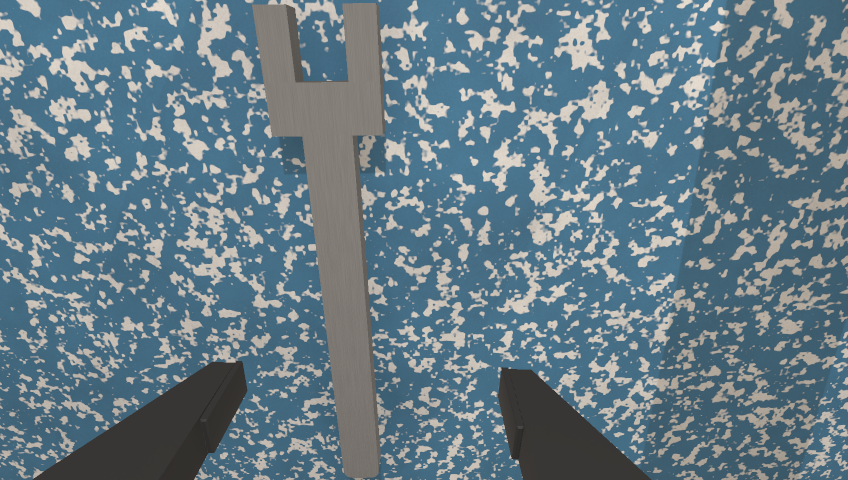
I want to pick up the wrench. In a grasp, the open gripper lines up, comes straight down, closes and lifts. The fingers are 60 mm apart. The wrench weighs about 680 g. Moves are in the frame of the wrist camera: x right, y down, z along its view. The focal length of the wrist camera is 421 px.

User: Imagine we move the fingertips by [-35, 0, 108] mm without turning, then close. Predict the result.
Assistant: The fingers miss it, and close on air.
